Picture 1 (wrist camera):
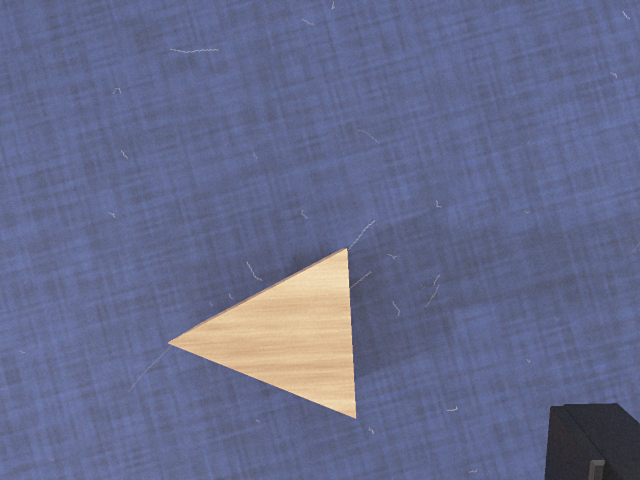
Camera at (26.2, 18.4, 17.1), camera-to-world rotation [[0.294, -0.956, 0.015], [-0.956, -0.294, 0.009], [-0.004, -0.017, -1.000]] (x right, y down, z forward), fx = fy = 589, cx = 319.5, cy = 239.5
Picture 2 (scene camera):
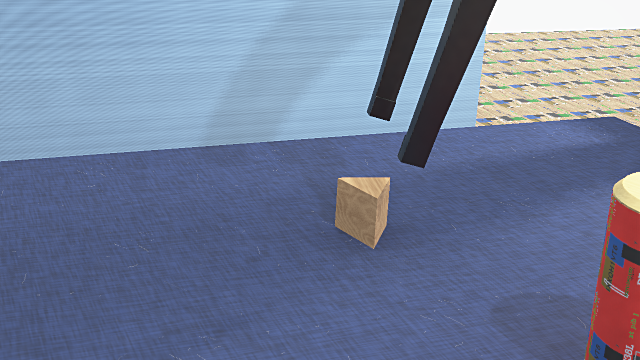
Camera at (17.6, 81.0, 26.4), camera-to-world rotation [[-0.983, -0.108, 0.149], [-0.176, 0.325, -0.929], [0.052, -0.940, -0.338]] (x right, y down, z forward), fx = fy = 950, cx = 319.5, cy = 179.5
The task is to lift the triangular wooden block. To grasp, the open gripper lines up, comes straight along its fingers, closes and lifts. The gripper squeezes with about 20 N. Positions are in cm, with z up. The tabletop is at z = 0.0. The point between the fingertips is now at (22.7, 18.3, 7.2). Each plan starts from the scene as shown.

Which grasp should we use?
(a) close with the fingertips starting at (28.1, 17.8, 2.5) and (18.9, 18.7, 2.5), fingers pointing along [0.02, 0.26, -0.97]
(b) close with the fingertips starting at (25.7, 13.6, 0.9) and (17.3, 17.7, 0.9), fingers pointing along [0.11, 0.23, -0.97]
(a)
